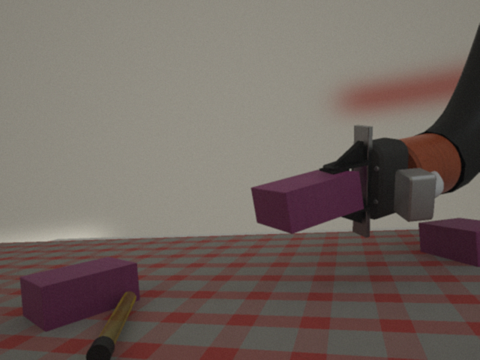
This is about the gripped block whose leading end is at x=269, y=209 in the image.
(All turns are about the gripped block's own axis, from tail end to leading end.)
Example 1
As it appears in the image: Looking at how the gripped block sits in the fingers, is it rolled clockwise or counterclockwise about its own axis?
counterclockwise
